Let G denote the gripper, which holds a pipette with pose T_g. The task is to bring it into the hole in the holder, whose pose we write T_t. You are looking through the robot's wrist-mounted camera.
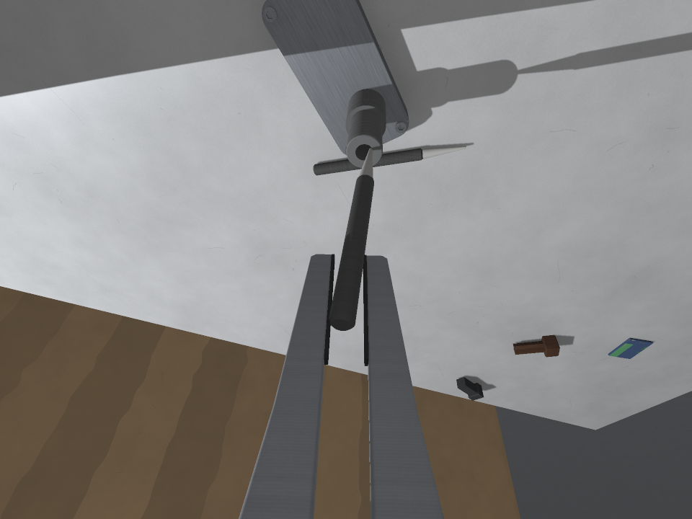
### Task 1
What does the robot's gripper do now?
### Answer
Swing the pipette's back end 4° right, pivoting on its tip. Move the pipette 2.9 mm left and 1.8 mm farther from the camera. Then slide it straight in.
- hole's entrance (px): [364, 152]
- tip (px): [370, 149]
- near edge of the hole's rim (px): [364, 144]
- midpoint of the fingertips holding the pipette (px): [348, 258]
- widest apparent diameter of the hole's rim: 18 px
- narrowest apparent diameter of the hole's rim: 16 px
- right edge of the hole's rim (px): [373, 152]
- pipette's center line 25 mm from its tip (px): [365, 179]
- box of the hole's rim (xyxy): [355, 144, 373, 160]
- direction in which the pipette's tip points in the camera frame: [0.13, -0.70, 0.70]

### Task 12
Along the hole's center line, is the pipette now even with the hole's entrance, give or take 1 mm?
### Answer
yes
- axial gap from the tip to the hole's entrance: 0.2 mm
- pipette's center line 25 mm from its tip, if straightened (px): [369, 179]
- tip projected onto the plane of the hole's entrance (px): [370, 149]
